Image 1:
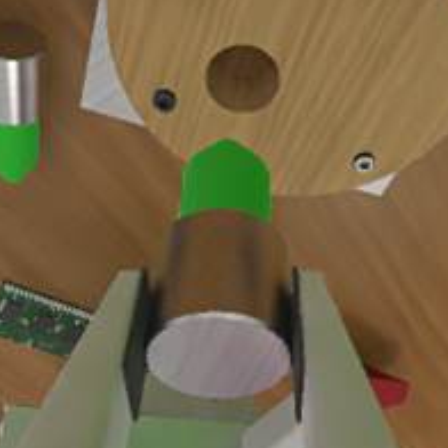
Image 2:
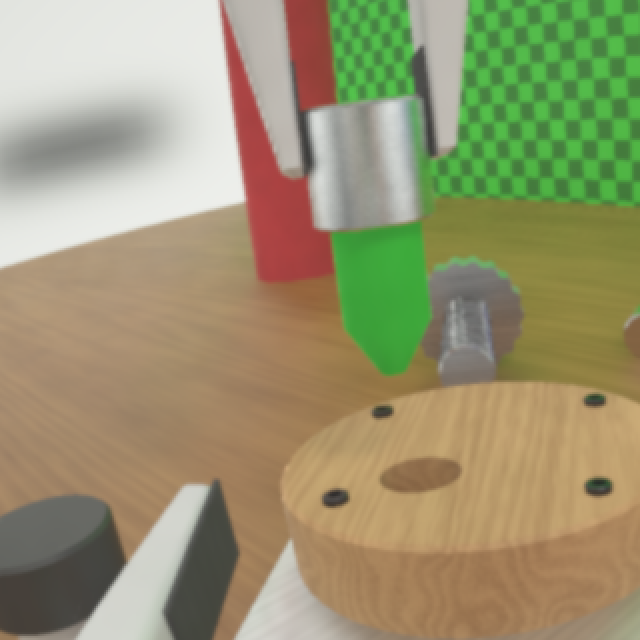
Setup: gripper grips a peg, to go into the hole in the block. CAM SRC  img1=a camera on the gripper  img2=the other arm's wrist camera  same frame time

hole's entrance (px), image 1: (242, 80)
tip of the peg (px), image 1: (228, 148)
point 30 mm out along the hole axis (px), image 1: (240, 169)
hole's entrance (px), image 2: (420, 474)
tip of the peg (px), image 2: (394, 371)
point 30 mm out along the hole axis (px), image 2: (400, 321)
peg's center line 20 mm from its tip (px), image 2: (380, 262)
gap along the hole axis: 21.6 mm
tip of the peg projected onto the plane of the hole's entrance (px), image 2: (409, 480)
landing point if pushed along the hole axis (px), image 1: (231, 87)

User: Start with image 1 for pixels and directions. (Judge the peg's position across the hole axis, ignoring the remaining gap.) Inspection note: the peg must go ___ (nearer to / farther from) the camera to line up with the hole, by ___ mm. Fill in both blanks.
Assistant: Nearer to, 1.7 mm

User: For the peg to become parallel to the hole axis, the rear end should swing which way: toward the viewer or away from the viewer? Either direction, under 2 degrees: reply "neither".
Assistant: neither

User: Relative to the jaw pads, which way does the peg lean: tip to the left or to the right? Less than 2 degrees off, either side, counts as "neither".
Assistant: neither

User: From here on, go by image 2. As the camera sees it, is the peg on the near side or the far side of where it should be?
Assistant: the near side

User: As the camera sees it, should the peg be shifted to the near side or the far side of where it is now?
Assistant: the far side
